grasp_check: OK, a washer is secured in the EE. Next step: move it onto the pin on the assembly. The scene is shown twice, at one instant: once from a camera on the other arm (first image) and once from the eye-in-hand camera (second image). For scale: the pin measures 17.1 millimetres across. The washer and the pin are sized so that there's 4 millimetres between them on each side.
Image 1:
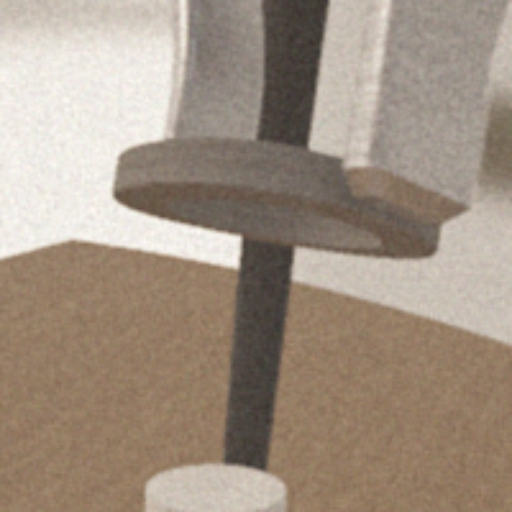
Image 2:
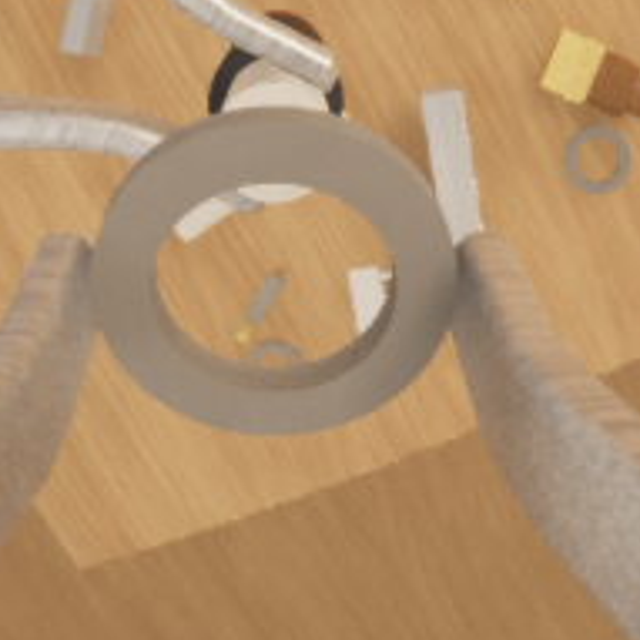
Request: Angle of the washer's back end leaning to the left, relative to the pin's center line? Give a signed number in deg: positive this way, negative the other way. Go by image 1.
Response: -8

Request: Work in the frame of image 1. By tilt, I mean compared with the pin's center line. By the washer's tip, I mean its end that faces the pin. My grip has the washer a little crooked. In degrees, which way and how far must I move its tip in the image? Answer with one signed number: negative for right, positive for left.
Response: -8°

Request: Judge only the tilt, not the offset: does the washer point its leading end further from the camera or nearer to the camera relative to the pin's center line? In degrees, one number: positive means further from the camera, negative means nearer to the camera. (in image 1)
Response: -5

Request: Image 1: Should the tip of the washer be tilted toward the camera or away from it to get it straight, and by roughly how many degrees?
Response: Away from the camera, 5°

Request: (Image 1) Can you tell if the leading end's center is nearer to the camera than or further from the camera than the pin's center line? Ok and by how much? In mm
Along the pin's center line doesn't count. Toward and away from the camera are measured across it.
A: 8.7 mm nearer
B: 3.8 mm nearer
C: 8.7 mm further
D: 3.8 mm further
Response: D

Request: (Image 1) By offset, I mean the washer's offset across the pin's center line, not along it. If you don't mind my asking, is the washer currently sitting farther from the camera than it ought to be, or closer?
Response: farther
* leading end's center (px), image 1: (273, 224)
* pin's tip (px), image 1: (215, 486)
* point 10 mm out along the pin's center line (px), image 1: (217, 407)
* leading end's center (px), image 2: (274, 272)
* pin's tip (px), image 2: (274, 143)
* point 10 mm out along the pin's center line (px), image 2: (273, 160)
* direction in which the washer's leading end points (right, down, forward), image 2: [0.00, -0.47, 0.88]
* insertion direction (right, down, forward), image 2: [0.01, -0.32, 0.95]
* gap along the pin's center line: 31.6 mm
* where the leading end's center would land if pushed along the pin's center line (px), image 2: (276, 193)
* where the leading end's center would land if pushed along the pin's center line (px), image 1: (264, 478)
